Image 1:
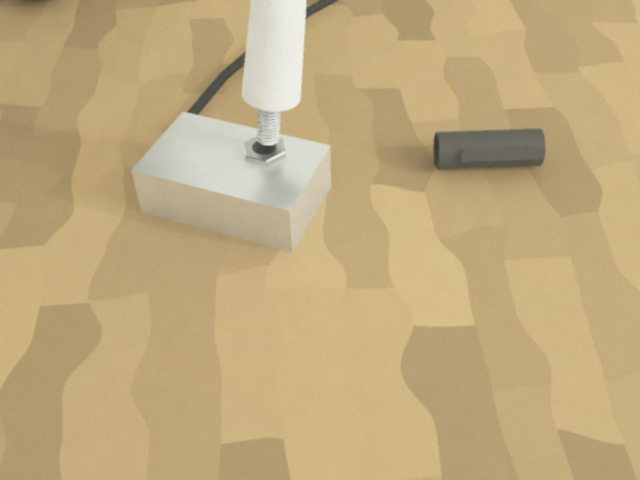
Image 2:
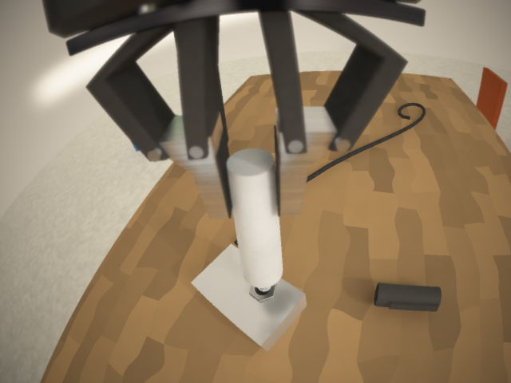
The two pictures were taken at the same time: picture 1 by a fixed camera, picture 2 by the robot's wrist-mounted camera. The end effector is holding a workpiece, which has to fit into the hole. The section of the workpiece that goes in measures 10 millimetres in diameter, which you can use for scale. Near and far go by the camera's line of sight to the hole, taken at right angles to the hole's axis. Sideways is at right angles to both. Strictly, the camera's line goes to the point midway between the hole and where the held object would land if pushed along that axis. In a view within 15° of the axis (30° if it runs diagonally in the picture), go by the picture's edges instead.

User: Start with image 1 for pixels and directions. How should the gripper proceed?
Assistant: Swing the workpiece's rear end 8 deg left and 3 deg toward the camera, pivoting on its lower end. Shift the workpiece 1.8 mm left and 1.0 mm toward the camera. Then slide it straight in.
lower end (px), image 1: [267, 139]
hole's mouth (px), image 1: [264, 146]
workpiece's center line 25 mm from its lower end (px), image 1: [271, 90]
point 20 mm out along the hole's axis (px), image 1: [261, 109]
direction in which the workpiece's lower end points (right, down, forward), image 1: [-0.11, 0.75, 0.65]
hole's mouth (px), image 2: [262, 288]
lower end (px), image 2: [264, 285]
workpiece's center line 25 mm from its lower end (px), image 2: [262, 267]
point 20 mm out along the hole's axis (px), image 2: [256, 275]
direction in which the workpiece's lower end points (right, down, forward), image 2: [0.06, 0.73, 0.68]
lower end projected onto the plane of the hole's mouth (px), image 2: [265, 287]
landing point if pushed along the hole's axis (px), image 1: [268, 145]
